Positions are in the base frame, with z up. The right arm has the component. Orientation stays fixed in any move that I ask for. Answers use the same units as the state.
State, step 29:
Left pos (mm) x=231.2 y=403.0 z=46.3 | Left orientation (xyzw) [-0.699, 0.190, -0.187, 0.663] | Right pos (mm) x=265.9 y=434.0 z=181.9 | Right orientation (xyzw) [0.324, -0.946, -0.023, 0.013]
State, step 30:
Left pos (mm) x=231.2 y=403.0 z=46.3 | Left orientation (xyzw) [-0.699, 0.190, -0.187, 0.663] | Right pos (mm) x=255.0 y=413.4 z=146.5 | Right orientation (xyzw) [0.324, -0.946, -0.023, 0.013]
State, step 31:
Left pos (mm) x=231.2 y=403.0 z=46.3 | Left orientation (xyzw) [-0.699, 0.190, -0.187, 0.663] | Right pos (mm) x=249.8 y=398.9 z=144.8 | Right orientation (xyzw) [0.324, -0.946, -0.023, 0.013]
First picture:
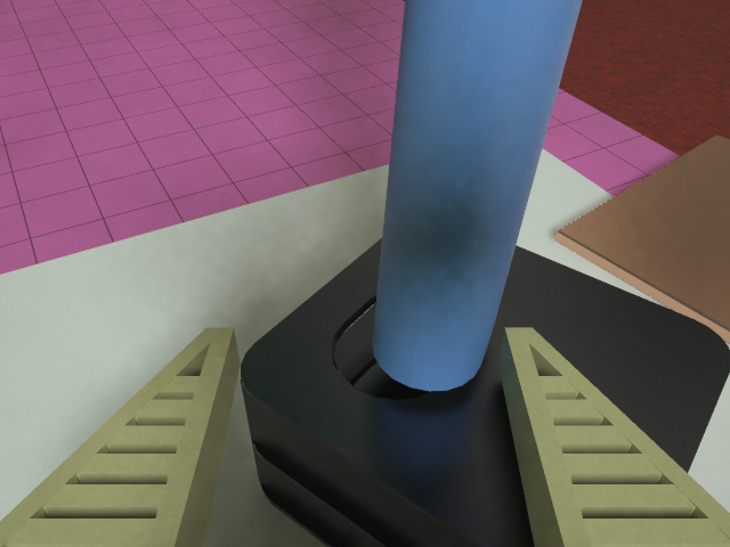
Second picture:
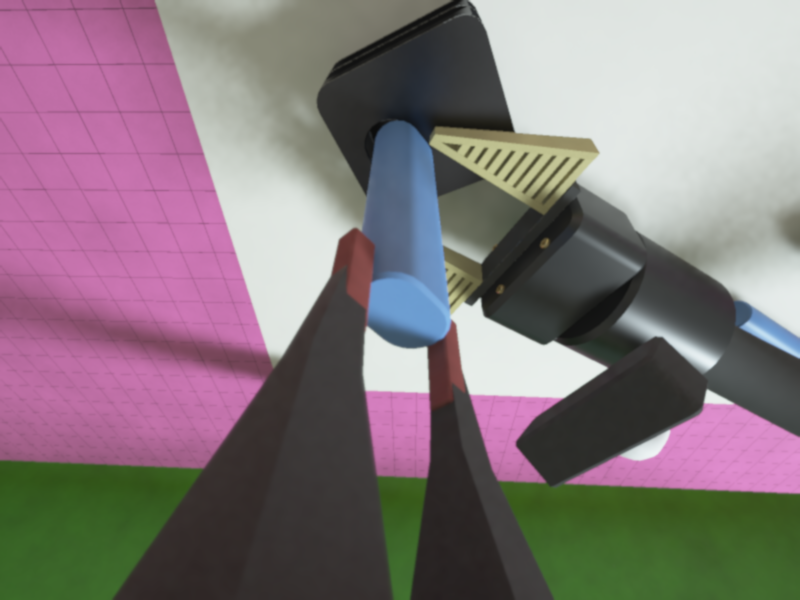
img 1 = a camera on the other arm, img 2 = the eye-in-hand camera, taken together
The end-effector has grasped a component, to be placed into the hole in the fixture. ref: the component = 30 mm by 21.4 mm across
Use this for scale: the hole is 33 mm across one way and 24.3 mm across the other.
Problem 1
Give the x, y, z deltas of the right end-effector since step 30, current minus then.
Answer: x=-5.2 y=-14.5 z=-1.7
